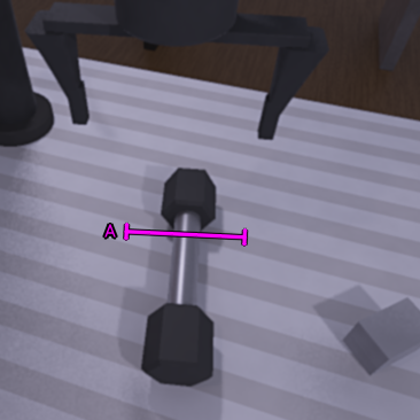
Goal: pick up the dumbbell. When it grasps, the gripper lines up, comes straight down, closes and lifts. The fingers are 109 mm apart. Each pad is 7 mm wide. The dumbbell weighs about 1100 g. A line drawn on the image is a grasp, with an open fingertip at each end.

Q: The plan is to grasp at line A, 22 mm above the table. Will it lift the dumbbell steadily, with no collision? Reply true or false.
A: false
